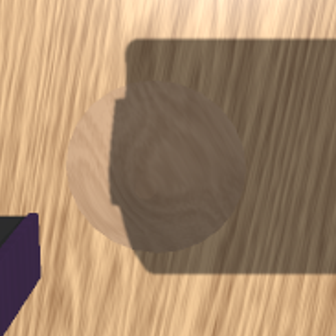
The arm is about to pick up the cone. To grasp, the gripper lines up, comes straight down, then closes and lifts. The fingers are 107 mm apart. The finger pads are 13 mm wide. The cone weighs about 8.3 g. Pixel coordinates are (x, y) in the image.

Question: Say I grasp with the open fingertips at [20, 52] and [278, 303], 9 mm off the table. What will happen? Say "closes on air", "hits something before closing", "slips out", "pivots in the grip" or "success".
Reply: slips out
